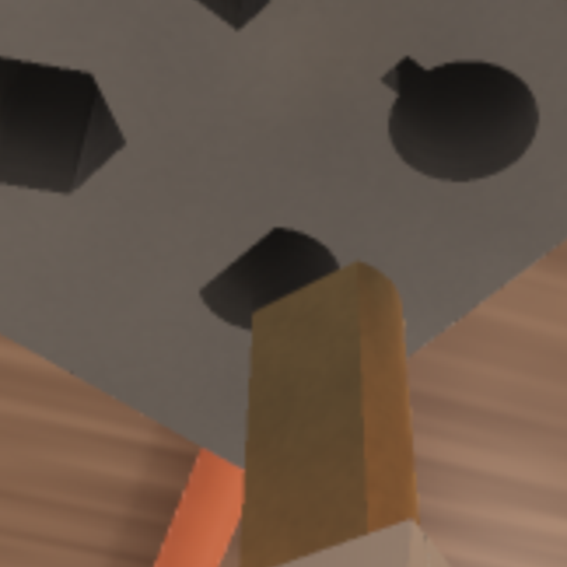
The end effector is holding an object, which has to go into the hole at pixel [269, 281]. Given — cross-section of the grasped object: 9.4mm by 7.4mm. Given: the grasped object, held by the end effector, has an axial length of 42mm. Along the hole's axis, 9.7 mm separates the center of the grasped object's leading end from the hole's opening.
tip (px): (327, 305)
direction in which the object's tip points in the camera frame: [-0.08, -0.53, 0.85]
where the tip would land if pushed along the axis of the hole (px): (327, 204)

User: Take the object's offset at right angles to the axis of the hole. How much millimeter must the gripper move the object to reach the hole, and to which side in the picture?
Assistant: 3.9 mm to the left

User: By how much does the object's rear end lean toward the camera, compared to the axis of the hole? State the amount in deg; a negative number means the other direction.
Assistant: 0

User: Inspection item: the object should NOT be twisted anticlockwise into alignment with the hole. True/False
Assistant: False

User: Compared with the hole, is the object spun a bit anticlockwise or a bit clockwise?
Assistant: clockwise

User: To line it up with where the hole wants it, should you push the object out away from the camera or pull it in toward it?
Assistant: Push out
